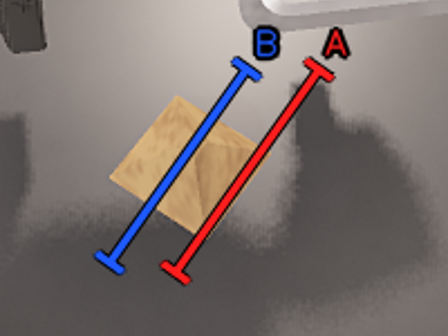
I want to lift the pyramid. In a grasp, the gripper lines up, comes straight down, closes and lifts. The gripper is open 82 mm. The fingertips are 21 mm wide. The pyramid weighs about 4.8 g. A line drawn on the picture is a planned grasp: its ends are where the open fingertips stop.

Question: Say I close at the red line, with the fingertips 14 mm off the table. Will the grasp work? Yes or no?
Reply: No
